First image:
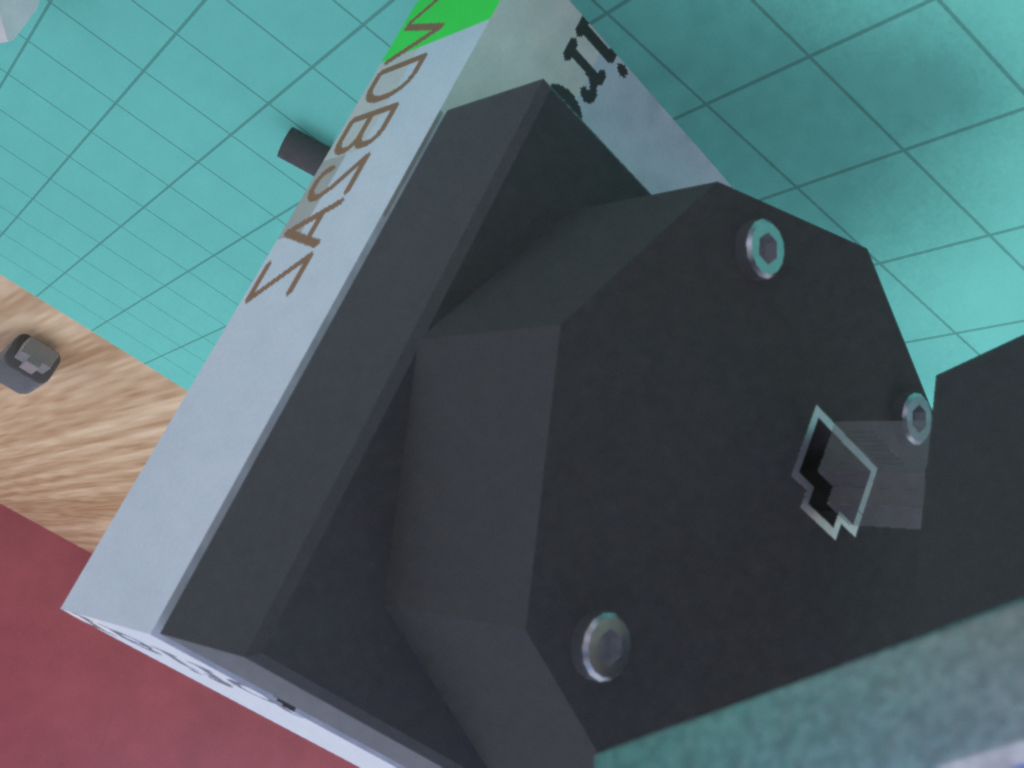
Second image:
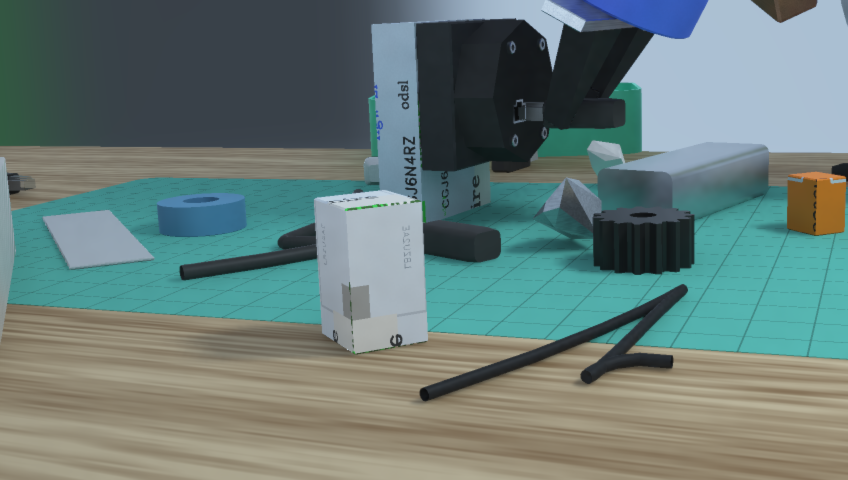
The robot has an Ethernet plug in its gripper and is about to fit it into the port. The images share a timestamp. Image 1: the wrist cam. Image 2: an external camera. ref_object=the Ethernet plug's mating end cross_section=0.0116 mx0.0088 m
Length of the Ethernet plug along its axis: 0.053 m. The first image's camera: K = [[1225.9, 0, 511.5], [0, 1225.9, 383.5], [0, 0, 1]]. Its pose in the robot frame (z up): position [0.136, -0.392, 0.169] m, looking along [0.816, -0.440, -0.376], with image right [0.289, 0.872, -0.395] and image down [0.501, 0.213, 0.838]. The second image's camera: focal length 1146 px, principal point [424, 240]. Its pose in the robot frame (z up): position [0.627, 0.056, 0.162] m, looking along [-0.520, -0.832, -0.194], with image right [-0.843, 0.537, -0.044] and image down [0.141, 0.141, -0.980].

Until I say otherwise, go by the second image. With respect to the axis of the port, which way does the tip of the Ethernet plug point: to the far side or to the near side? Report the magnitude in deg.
0°

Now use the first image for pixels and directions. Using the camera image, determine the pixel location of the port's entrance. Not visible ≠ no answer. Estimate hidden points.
[835, 471]

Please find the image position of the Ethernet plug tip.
[850, 472]

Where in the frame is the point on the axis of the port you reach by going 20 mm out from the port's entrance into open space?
[999, 476]

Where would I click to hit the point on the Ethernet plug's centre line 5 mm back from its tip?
[889, 473]

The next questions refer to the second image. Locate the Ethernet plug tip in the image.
[523, 113]

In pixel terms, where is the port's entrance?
[519, 113]

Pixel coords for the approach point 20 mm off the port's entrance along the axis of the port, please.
[555, 113]

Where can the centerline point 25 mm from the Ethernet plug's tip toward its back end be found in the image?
[567, 113]

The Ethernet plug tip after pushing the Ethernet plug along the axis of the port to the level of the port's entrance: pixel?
[519, 113]

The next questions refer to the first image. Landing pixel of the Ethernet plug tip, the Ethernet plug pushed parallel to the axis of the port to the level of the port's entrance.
[835, 472]
